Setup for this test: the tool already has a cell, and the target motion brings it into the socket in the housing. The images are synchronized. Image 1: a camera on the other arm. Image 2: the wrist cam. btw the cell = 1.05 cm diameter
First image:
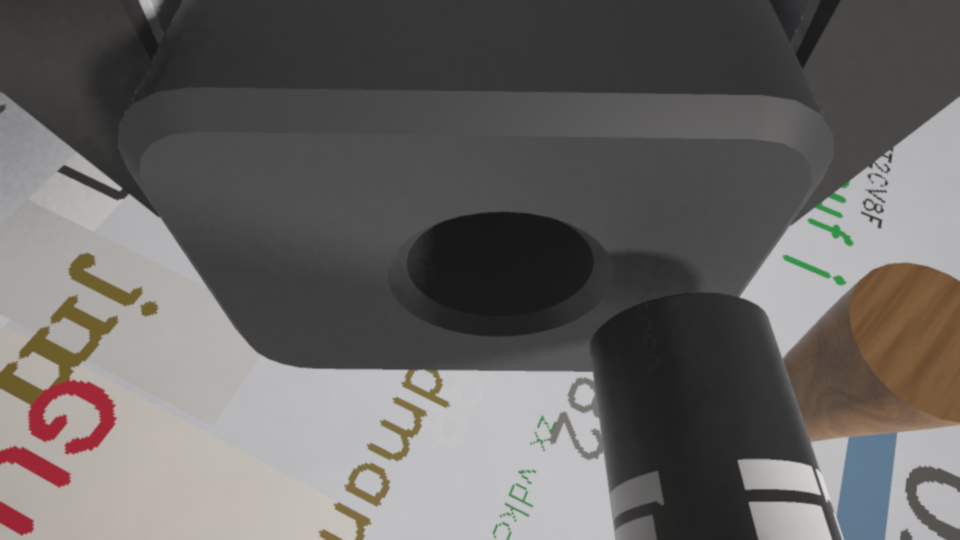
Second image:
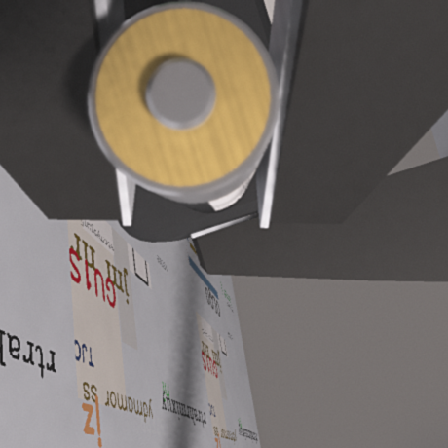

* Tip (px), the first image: (675, 334)
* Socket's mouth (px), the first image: (500, 283)
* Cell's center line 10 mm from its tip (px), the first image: (714, 505)
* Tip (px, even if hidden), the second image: (209, 173)
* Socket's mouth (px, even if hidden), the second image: (187, 100)
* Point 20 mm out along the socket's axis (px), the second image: (171, 53)
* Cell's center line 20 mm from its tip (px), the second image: (202, 153)
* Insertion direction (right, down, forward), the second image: [0.05, -0.04, 1.00]
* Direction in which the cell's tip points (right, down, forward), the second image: [0.04, -0.06, 1.00]
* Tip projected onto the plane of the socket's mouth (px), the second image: (210, 175)
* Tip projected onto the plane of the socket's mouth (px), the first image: (665, 286)
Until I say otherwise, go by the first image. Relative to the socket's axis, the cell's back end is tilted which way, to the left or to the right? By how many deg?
1° right
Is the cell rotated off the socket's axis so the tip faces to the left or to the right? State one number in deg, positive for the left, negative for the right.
1
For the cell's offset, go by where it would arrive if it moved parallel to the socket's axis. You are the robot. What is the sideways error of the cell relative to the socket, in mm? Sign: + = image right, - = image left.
+10.4 mm
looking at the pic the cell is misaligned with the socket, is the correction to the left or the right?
to the left
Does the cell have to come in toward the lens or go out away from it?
in
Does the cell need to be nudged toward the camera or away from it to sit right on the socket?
Toward it
